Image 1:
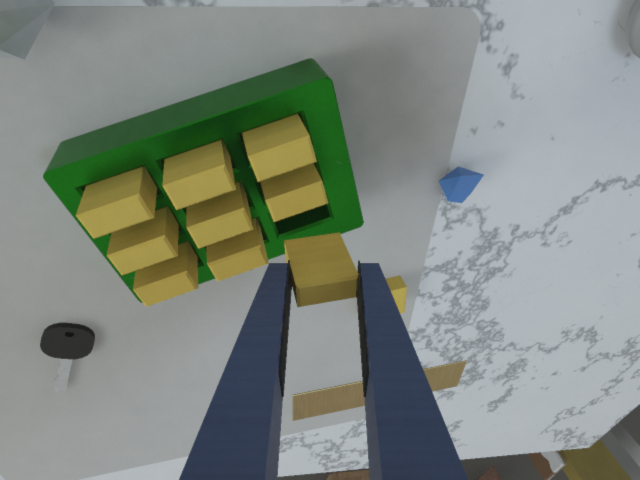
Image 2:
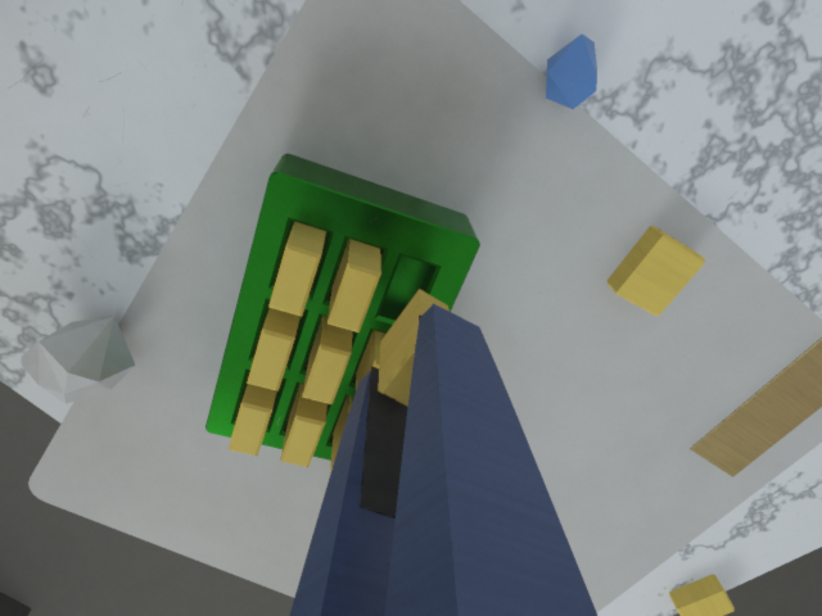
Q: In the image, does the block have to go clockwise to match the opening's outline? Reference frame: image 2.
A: No.
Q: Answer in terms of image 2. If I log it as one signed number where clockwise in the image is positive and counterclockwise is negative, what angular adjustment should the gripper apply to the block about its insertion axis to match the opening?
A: -13°
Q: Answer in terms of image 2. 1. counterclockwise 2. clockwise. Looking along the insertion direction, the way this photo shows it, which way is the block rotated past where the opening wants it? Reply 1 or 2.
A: 2
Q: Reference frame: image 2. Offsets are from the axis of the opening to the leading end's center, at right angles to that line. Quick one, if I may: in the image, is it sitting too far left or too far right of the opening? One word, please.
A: right
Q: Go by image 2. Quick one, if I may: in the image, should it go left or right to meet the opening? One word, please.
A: left
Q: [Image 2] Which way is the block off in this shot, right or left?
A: It's off to the right.
